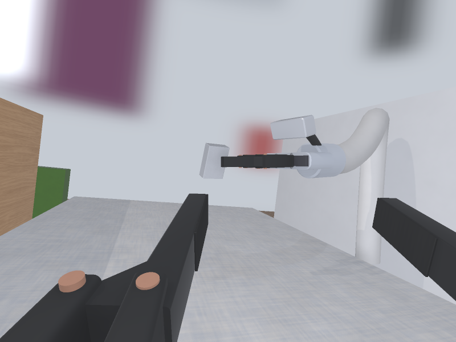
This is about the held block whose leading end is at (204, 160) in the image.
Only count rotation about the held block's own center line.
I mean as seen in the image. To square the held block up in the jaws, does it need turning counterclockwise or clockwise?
counterclockwise

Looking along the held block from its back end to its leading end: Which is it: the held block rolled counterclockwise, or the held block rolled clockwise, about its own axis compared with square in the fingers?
counterclockwise
